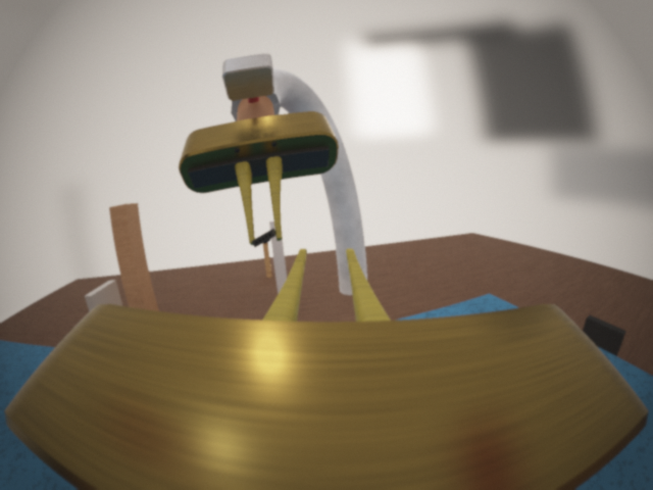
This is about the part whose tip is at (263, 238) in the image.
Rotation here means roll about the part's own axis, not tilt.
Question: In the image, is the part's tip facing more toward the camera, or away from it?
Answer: Toward
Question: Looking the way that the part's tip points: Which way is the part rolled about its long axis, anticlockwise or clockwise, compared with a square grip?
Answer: Clockwise
